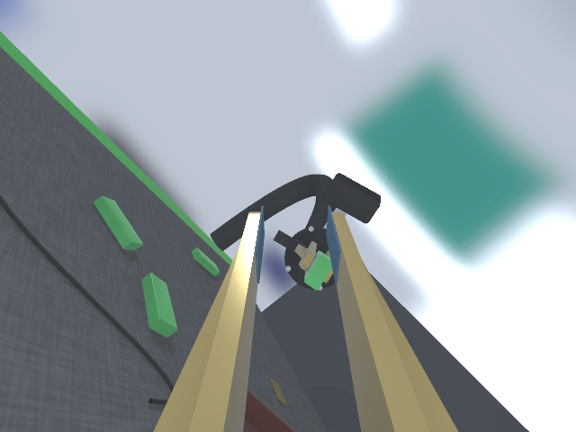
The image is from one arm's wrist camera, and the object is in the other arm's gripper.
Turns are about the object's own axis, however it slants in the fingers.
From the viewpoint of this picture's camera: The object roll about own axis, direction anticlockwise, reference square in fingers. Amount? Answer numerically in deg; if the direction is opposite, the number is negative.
-3

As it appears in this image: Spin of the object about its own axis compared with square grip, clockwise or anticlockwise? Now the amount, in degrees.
3 deg clockwise
